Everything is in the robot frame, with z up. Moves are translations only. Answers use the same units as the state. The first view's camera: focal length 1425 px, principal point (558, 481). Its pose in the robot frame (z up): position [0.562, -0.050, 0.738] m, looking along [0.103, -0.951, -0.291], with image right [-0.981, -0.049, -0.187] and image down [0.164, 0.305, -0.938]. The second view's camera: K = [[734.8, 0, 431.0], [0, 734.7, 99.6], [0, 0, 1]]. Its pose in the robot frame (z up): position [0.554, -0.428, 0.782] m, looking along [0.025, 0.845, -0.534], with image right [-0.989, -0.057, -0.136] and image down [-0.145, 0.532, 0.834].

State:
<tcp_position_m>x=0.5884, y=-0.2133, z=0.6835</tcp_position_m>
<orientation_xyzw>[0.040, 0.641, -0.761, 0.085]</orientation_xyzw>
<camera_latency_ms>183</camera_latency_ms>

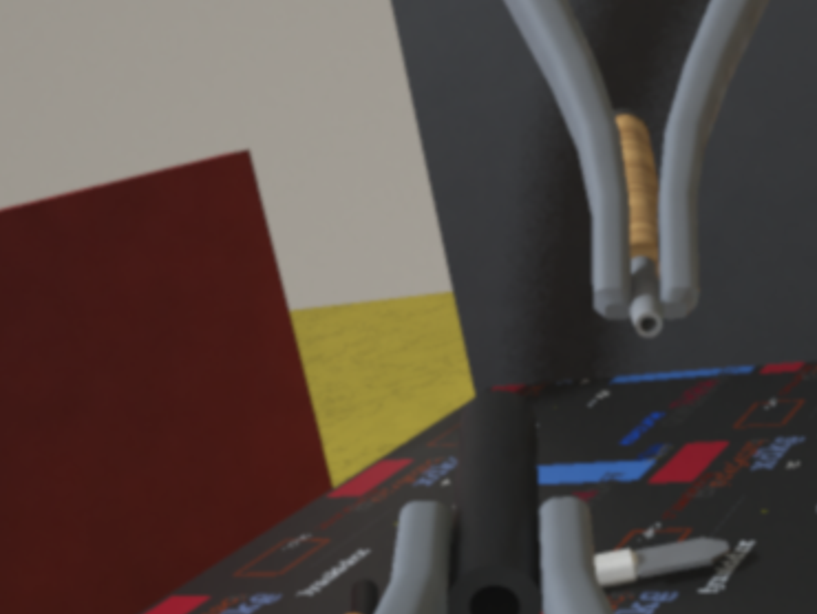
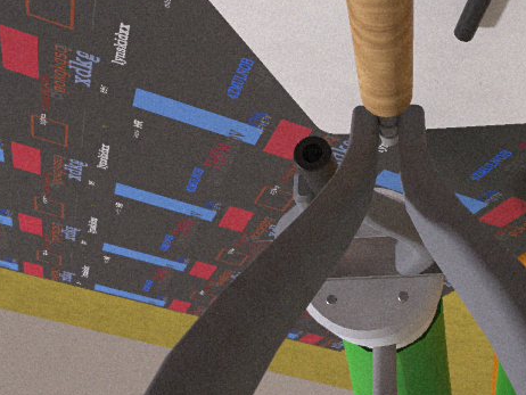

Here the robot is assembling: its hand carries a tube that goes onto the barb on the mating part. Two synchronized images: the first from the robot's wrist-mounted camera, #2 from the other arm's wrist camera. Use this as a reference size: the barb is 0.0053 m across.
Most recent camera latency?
183 ms
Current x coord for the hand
0.5884 m
